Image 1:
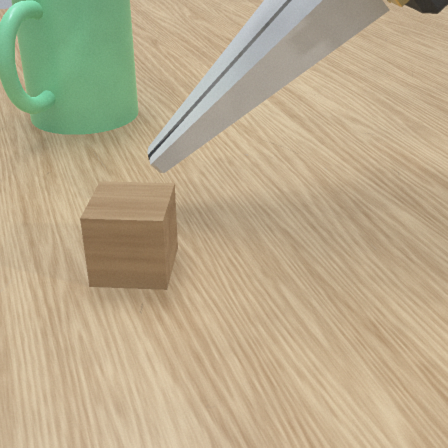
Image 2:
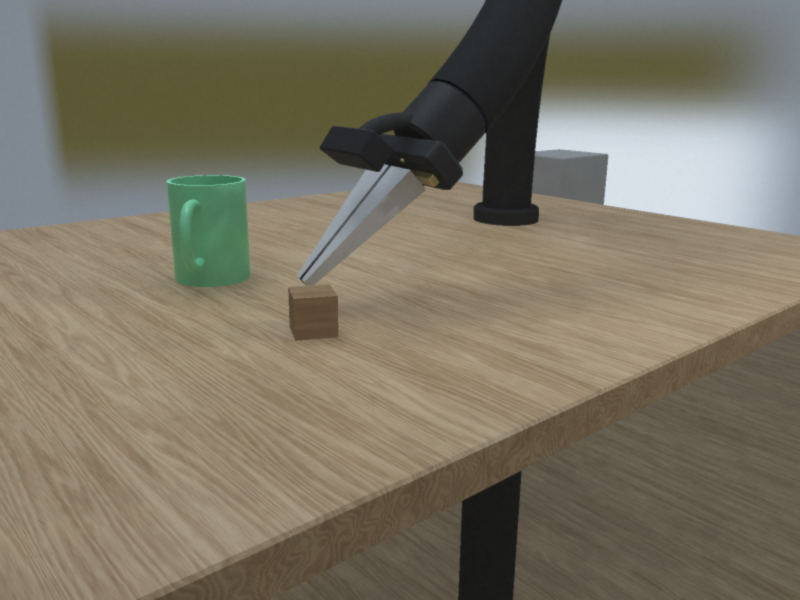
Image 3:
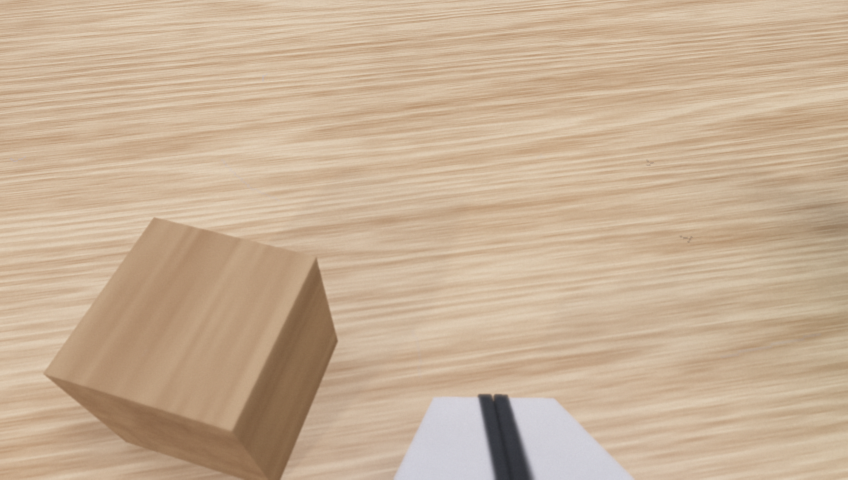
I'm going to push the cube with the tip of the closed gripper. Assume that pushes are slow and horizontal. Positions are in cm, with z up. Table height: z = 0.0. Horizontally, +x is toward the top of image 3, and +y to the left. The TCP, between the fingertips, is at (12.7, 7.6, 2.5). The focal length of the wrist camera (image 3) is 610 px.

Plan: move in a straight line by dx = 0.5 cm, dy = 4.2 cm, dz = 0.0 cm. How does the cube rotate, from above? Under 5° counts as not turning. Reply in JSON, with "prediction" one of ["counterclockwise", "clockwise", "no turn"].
{"prediction": "clockwise"}

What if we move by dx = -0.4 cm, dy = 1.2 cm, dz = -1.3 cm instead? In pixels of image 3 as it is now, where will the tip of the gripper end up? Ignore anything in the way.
(416, 467)

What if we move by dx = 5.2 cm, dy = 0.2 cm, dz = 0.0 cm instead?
(468, 176)

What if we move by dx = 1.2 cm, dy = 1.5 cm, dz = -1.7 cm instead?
(402, 387)

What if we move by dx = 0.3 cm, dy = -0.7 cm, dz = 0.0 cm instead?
(531, 400)

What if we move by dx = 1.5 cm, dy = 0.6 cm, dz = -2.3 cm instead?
(447, 383)
